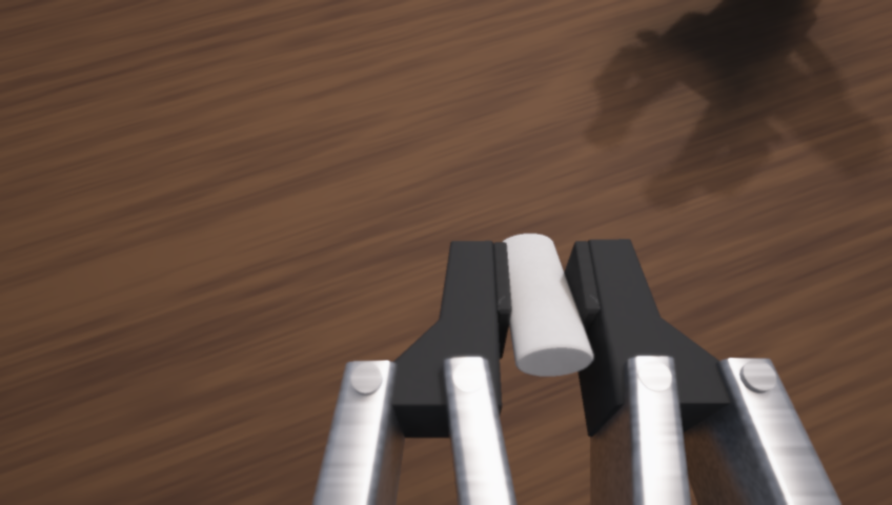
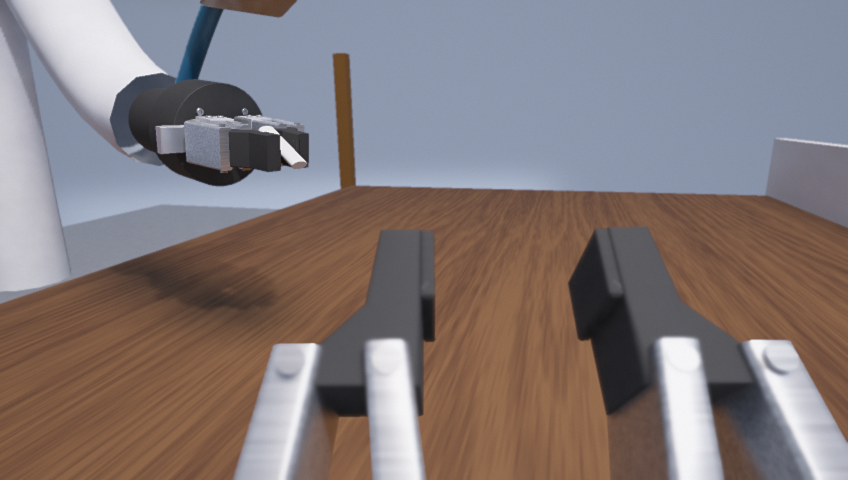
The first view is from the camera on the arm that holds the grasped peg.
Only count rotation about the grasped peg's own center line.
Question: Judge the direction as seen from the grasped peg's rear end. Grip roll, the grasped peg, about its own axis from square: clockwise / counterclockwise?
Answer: Counterclockwise

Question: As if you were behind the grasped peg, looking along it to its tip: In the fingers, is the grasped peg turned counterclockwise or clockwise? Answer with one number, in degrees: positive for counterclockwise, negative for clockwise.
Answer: 5
